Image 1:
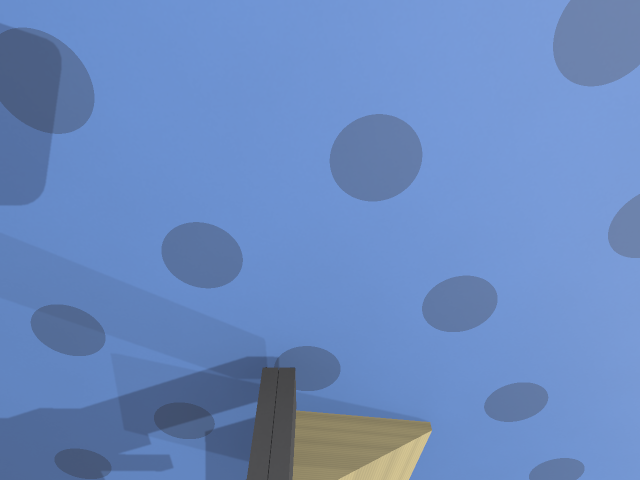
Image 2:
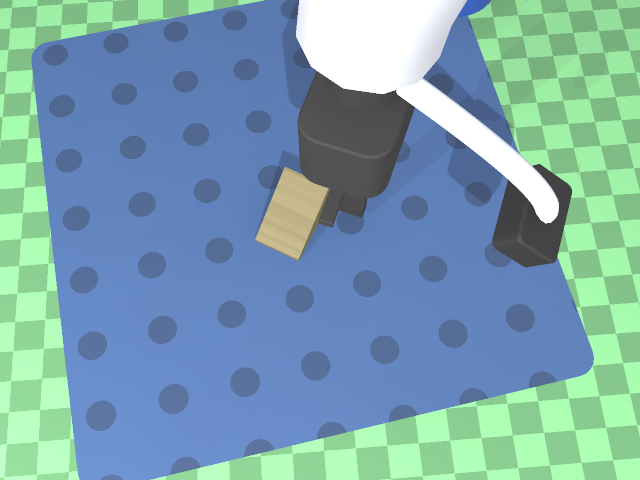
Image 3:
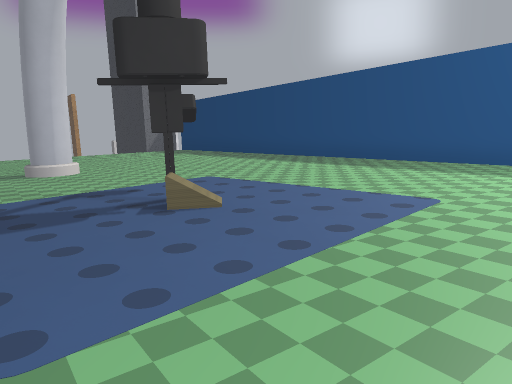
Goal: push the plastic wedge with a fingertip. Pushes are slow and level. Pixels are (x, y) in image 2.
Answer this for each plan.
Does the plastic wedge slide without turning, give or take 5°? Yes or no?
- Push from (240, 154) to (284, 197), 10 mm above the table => Yes
